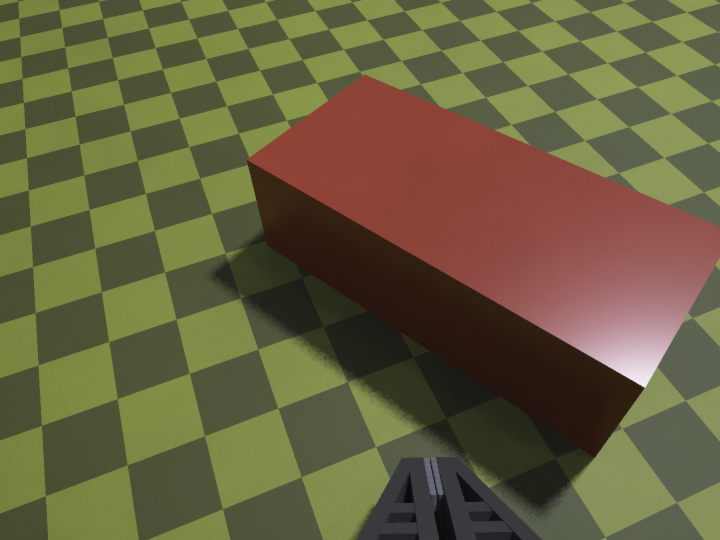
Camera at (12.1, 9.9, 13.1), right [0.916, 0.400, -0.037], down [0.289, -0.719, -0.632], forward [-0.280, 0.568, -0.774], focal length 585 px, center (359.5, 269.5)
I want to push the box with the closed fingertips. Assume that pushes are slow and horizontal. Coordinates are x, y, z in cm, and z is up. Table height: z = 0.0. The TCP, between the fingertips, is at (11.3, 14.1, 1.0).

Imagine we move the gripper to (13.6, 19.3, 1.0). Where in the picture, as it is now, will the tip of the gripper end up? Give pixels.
(588, 320)

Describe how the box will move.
It slides, and turns counterclockwise by about 25° (seen from above).

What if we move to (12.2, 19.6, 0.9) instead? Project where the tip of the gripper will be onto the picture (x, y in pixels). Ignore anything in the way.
(531, 296)

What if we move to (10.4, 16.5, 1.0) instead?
(425, 369)
